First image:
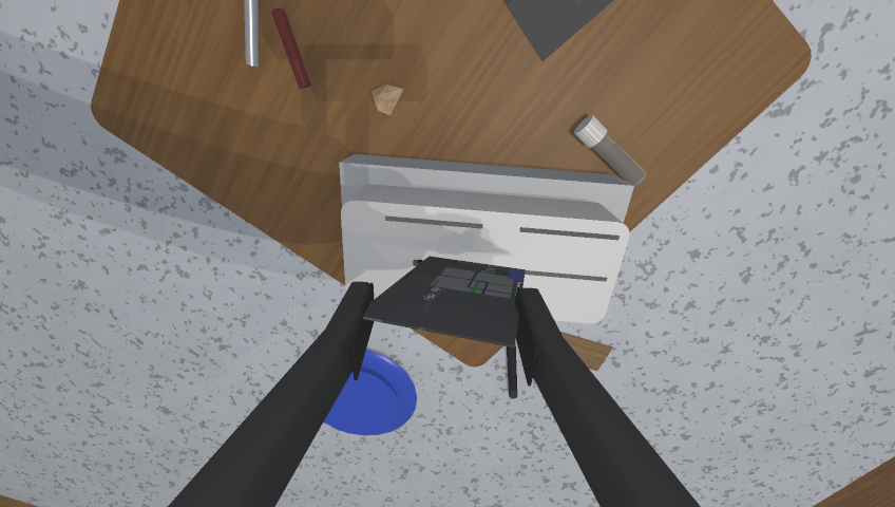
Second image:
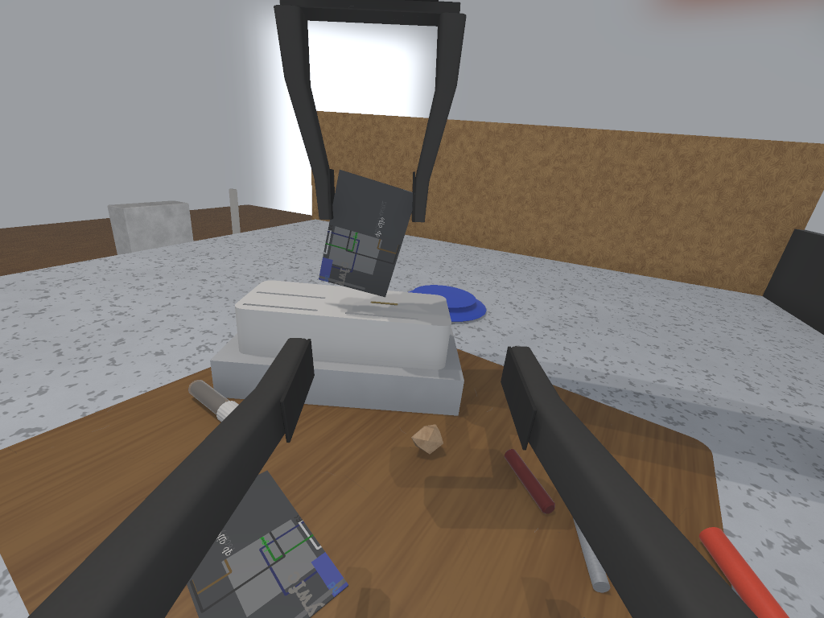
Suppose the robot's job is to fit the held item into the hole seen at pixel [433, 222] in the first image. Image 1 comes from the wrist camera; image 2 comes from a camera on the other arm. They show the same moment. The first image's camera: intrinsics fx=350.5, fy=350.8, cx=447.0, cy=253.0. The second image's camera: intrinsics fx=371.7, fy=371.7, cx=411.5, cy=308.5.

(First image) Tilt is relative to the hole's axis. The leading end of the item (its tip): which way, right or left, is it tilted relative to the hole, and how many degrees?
Right, 12°
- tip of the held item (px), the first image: (475, 263)
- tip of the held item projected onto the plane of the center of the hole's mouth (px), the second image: (351, 305)

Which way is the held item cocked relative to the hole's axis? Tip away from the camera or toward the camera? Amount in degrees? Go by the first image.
away, 10 degrees
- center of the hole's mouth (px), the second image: (381, 316)
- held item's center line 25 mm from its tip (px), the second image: (359, 260)
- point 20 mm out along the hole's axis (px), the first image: (430, 235)
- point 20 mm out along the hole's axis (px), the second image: (383, 291)

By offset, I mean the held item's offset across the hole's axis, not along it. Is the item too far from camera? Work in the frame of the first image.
Yes
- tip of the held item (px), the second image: (352, 288)
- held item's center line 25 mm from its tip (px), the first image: (466, 276)
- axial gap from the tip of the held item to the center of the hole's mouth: 14.2 mm
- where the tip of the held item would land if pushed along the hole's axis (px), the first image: (475, 252)

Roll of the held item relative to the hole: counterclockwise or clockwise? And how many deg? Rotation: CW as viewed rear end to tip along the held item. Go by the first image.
counterclockwise, 1 degree
